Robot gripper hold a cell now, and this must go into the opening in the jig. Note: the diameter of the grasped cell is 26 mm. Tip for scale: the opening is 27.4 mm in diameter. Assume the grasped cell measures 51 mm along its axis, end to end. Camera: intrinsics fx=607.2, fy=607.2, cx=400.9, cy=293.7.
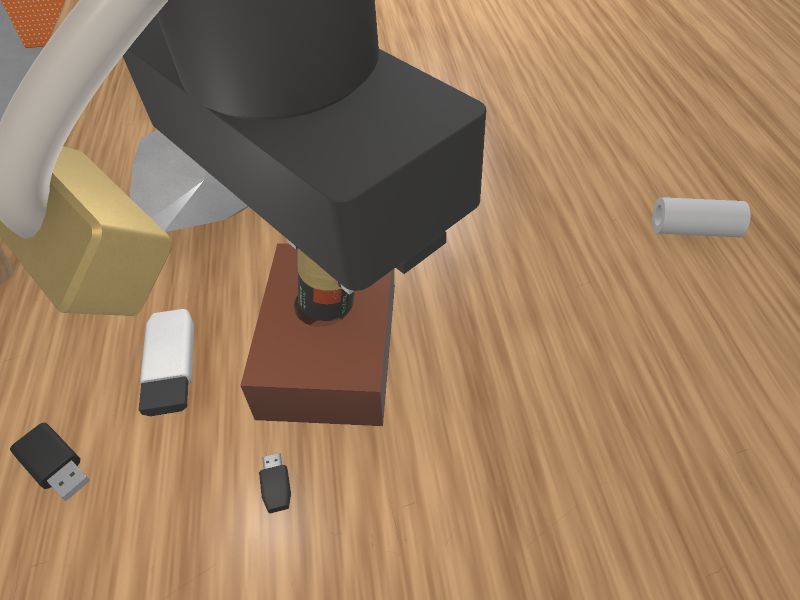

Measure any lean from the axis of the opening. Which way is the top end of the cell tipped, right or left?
It's tipped right.
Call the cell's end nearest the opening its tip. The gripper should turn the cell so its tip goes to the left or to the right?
So the tip goes to the right.
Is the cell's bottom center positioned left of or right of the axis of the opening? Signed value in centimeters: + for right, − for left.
0.2
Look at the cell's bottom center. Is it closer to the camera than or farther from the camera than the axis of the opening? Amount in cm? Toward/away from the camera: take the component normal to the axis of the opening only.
0.2 cm closer
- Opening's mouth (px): (322, 303)
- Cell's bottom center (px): (325, 299)
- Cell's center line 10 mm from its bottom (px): (326, 285)
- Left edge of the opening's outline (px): (294, 308)
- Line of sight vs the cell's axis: 40°
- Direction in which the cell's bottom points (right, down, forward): [-0.13, 0.65, 0.75]
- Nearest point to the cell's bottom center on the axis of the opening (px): (321, 296)
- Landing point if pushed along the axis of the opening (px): (327, 306)
